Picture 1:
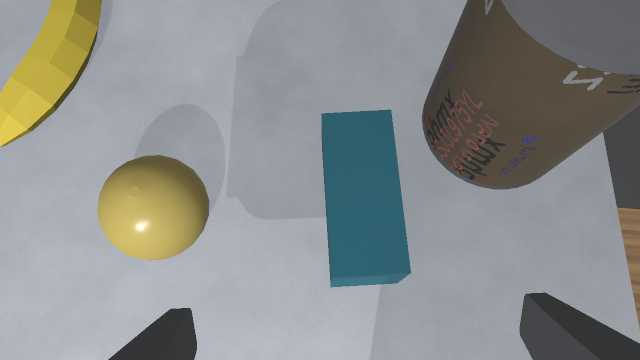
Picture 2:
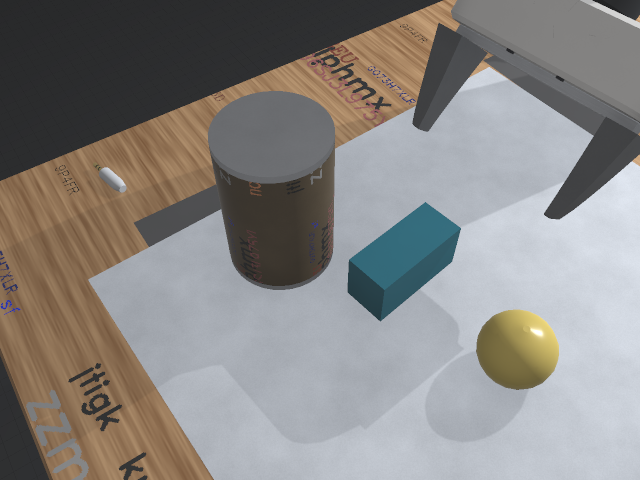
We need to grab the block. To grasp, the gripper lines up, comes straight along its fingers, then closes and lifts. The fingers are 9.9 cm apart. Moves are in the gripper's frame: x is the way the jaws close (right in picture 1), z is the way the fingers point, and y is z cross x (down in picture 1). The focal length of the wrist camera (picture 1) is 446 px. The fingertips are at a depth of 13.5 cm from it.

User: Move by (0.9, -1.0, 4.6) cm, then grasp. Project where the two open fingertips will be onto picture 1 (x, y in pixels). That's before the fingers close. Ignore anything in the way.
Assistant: (243, 226) and (496, 215)

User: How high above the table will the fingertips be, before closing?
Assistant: 4.5 cm

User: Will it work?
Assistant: No

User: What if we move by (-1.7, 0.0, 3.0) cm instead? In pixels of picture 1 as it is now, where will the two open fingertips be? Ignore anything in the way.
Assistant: (167, 274) and (438, 262)

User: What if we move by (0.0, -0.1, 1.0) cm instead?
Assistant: (201, 303) and (508, 290)

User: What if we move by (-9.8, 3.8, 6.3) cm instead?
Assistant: (28, 312) and (242, 303)

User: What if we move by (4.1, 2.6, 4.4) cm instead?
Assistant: (328, 303) and (566, 293)

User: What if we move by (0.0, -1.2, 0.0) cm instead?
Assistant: (188, 294) and (526, 279)
